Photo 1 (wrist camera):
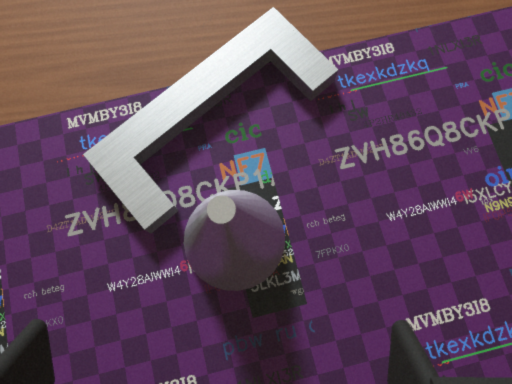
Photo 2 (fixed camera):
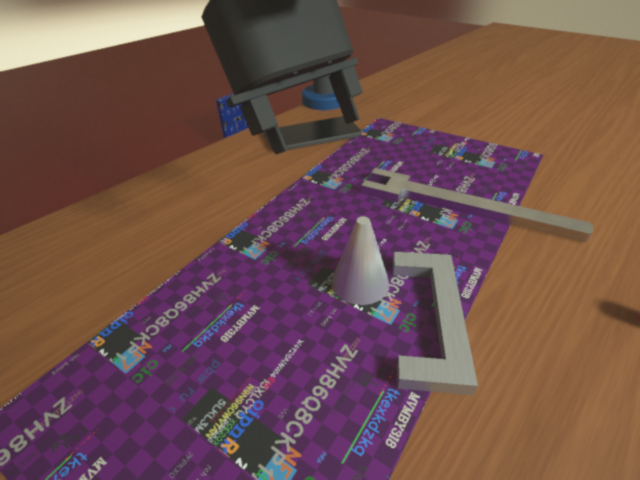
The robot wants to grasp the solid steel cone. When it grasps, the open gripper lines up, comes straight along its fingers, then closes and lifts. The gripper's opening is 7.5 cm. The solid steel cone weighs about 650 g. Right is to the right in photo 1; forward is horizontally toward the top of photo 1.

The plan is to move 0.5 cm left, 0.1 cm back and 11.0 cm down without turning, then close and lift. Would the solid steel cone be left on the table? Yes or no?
Yes

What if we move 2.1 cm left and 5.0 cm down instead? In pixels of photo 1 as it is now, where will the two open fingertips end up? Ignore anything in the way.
(58, 336) and (282, 336)
